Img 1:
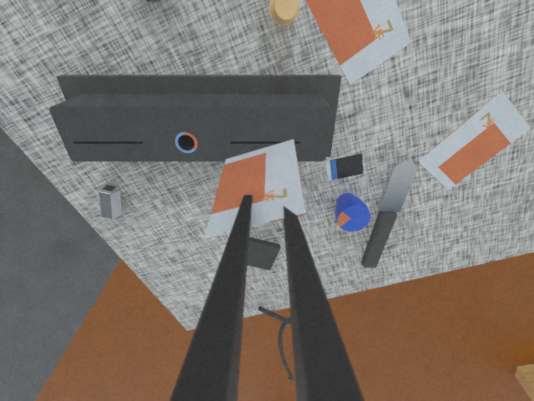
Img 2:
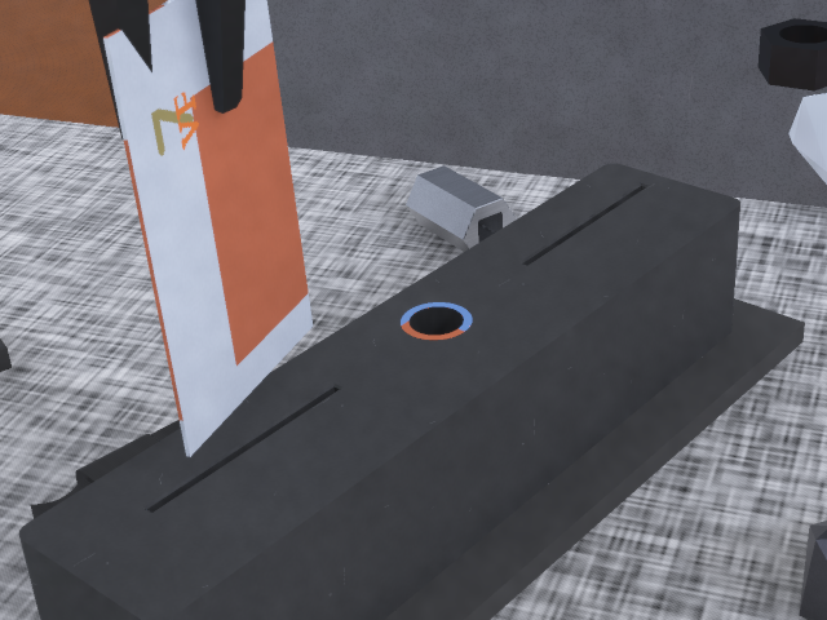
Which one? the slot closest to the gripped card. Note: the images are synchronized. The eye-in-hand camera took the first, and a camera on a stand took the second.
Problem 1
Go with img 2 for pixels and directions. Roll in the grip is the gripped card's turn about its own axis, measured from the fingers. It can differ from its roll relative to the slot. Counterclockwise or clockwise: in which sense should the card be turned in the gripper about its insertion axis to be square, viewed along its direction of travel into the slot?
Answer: Clockwise
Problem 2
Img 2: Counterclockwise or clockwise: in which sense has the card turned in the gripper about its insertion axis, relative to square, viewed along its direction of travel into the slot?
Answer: Counterclockwise
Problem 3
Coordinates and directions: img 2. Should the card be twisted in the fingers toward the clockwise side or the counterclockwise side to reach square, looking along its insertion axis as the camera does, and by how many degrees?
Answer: the clockwise side, 18 degrees
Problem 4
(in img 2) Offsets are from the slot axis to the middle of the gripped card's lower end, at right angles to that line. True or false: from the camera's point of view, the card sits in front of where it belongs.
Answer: False
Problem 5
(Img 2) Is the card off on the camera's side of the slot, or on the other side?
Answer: the other side
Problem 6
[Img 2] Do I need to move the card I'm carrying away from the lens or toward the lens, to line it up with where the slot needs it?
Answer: I need to move it toward the lens.
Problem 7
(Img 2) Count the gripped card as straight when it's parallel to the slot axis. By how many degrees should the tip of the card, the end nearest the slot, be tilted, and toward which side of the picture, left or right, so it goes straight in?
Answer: 2° to the left
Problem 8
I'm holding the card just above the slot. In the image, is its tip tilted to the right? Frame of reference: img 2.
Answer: Yes
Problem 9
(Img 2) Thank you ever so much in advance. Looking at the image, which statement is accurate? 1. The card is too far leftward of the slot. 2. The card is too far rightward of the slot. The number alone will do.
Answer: 2
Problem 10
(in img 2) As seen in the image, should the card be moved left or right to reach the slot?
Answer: Left
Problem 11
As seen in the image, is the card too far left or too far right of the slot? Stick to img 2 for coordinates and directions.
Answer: Too far right
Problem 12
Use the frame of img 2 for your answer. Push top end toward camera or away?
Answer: toward
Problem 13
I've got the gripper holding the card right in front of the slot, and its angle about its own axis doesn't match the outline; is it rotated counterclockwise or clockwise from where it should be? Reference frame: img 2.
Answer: It's rotated 18° counterclockwise from where it should be.
